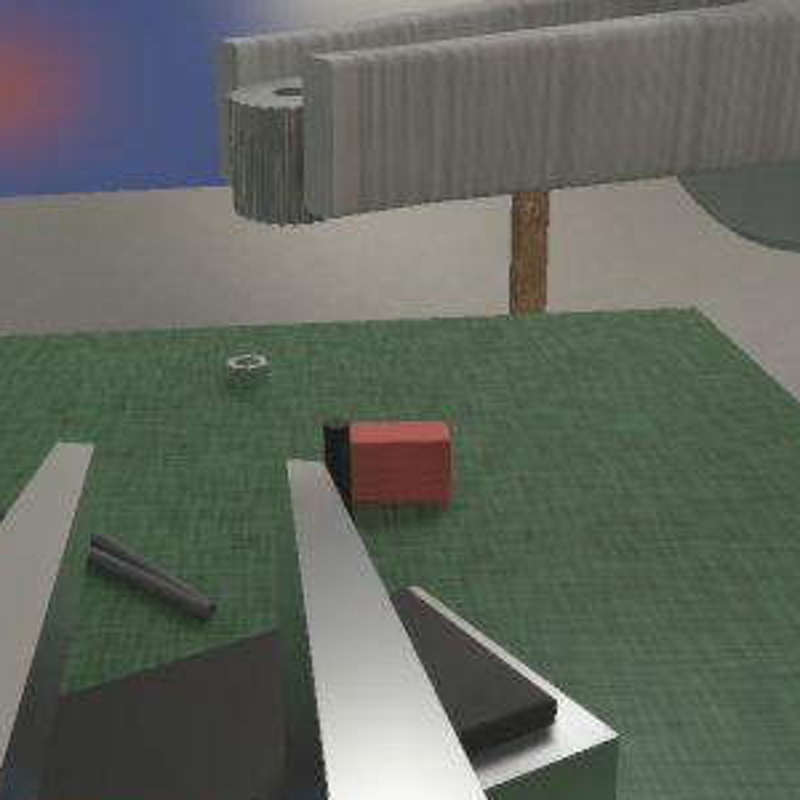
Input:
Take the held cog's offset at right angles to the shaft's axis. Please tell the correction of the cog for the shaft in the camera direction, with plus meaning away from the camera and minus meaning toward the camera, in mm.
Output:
+6.7 mm
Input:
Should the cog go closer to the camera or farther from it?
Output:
Farther
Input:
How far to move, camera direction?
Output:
6.7 mm away from the camera.
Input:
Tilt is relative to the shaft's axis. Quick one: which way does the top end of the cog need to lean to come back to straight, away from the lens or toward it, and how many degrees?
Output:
Away from the lens, 7°
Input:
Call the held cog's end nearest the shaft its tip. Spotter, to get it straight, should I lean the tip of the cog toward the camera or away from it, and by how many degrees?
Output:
Toward the camera, 7°
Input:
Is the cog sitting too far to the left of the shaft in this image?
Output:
Yes
